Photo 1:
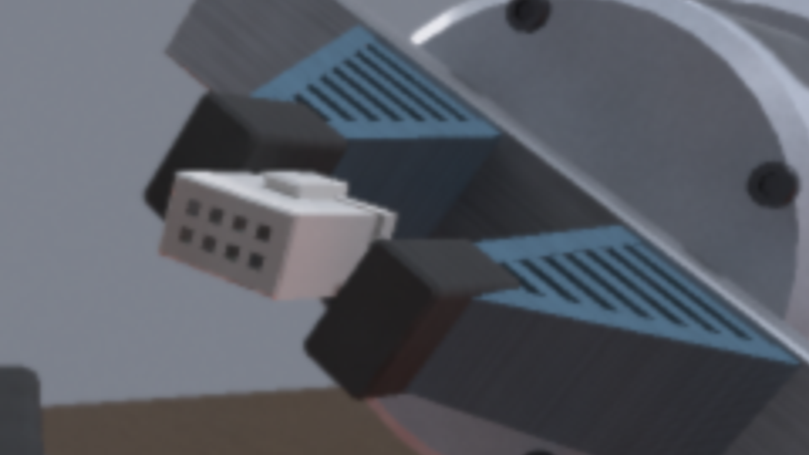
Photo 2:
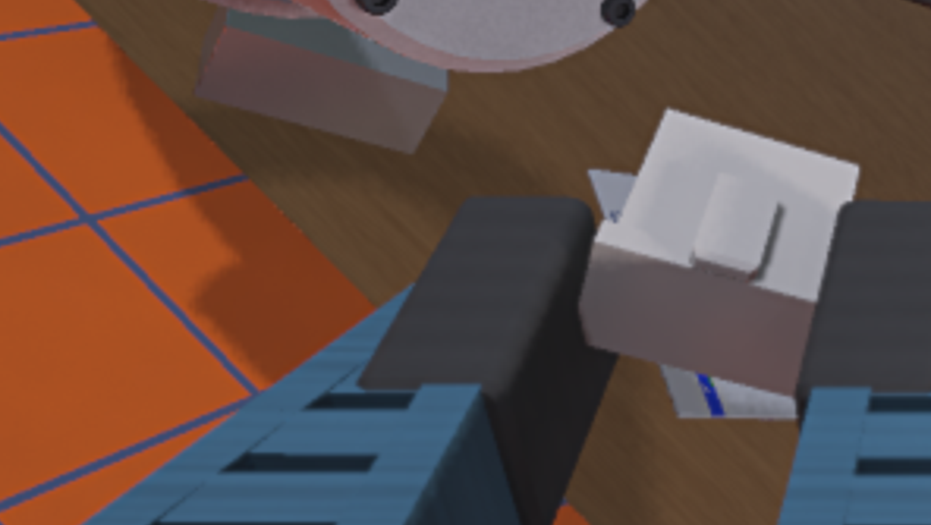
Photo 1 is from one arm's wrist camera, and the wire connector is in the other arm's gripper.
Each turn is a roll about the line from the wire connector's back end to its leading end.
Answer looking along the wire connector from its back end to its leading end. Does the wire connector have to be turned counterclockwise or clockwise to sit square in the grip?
Counterclockwise
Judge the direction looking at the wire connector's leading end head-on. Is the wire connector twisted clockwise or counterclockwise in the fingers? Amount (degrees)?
20 deg counterclockwise
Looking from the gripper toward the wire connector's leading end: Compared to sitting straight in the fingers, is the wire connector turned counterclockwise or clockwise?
Clockwise
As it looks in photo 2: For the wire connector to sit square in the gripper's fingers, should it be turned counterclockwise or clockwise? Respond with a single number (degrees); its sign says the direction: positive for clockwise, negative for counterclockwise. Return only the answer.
-20
